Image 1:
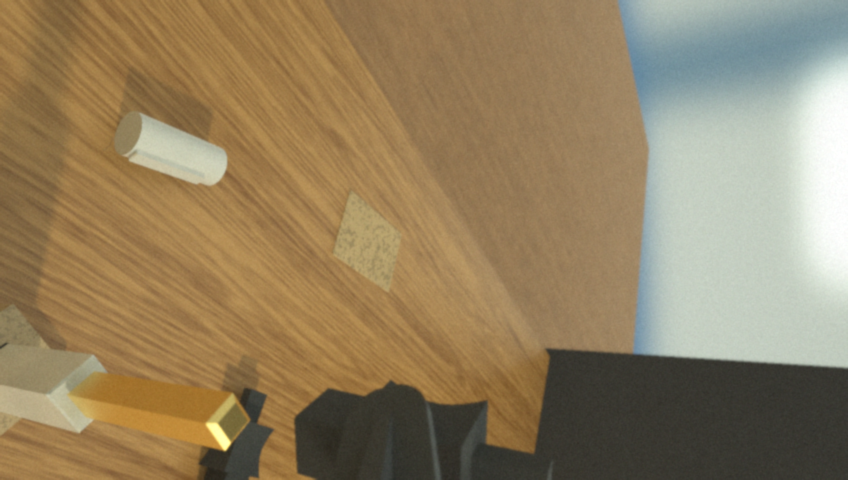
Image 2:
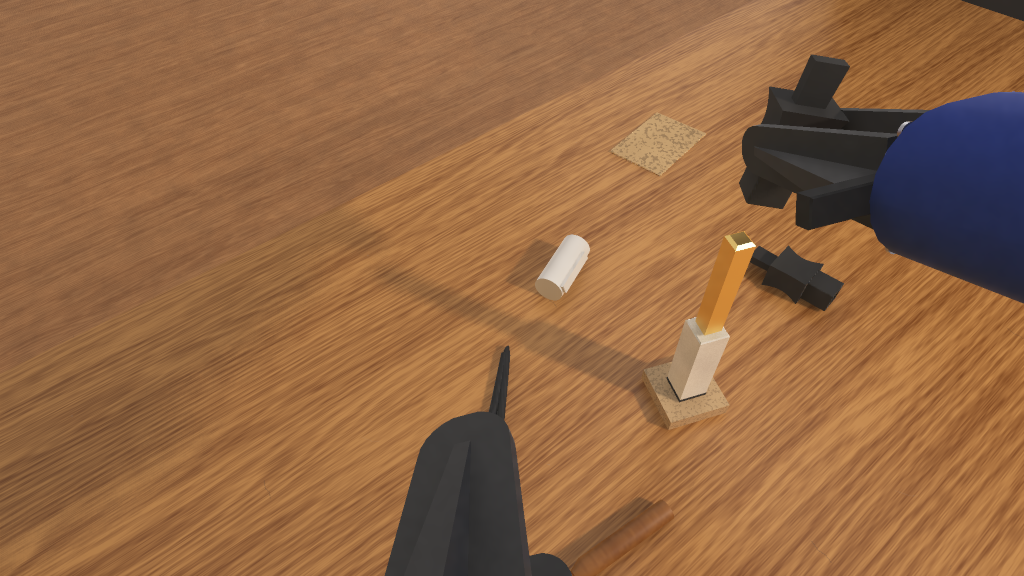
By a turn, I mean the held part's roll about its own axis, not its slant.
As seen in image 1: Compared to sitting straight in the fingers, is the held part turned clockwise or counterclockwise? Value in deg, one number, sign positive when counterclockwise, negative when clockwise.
-21

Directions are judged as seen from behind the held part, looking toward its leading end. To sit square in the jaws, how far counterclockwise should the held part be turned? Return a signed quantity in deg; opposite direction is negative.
21
